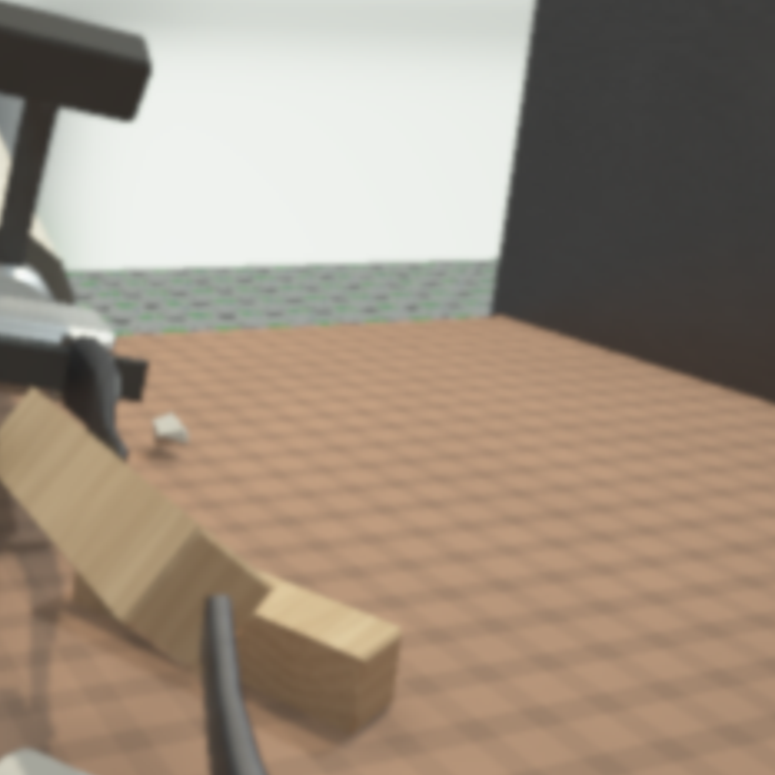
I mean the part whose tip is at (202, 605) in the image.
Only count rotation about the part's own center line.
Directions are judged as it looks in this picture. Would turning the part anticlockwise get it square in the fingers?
yes
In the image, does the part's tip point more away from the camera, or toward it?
toward
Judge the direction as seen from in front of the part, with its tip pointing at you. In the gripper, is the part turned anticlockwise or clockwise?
clockwise
